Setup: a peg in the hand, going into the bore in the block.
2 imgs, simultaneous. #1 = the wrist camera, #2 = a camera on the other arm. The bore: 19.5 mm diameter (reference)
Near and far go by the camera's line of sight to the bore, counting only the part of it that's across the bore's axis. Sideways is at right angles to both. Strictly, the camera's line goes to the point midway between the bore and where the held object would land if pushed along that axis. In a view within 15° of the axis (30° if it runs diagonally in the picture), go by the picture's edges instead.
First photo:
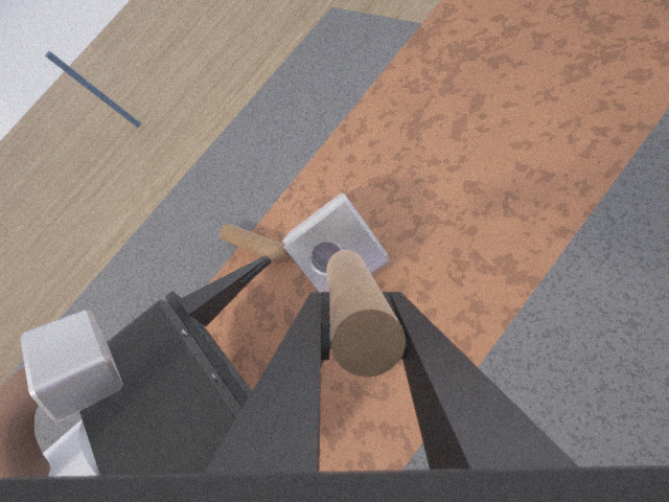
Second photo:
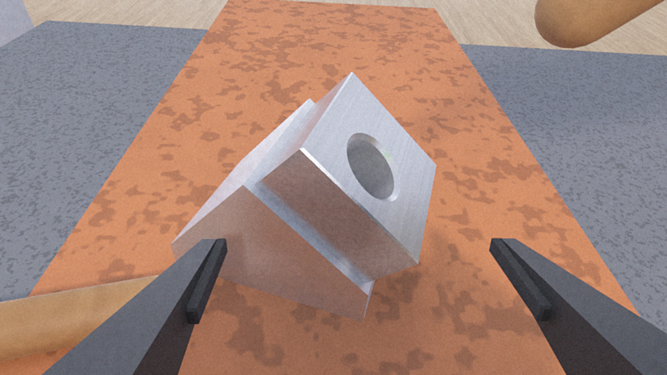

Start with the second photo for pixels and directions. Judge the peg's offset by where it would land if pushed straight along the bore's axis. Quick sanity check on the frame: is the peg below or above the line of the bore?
Above

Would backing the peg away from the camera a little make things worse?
Yes
